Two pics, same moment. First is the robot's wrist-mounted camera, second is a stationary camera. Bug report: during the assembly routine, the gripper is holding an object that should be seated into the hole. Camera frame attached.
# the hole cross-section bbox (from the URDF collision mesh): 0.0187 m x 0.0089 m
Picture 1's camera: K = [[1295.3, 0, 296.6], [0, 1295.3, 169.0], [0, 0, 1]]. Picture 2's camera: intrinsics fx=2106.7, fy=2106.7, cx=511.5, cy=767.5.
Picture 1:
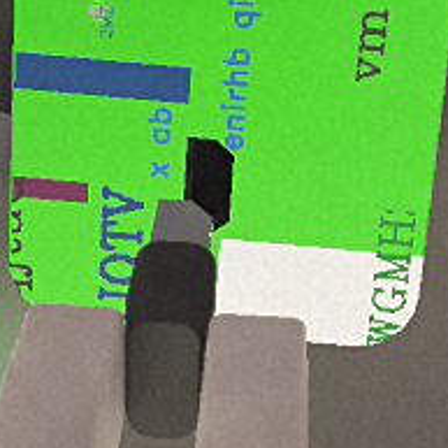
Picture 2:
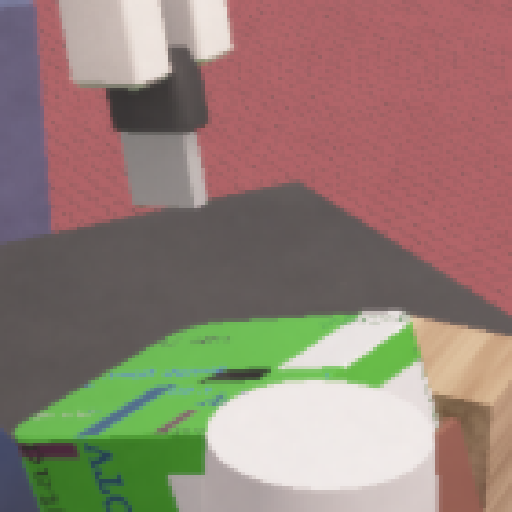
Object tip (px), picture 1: (184, 251)
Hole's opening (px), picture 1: (208, 187)
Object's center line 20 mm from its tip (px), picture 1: (173, 321)
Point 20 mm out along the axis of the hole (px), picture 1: (197, 223)
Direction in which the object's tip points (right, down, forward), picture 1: [0.00, -0.43, 0.90]
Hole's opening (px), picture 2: (238, 375)
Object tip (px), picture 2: (174, 202)
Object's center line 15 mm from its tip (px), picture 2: (163, 137)
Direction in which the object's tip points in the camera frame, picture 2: [0.09, 0.86, 0.49]
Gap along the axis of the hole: 42.4 mm
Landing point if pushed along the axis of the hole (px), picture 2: (226, 375)
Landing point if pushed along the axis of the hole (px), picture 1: (209, 168)
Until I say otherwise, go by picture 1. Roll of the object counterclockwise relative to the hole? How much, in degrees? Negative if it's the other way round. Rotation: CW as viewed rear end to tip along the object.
1.1
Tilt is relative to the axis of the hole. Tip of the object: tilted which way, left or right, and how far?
3.8° to the left
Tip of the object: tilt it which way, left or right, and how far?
3.8° to the right
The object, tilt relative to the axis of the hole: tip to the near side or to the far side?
Near side
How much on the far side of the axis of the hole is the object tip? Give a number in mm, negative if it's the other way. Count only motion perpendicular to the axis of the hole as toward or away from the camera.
-3.5
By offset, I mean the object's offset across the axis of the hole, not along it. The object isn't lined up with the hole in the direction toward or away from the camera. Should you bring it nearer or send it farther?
Farther
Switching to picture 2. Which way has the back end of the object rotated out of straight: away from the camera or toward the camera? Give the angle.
Toward the camera, 3.5°
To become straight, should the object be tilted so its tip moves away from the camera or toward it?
It should be tilted so its tip moves toward the camera.
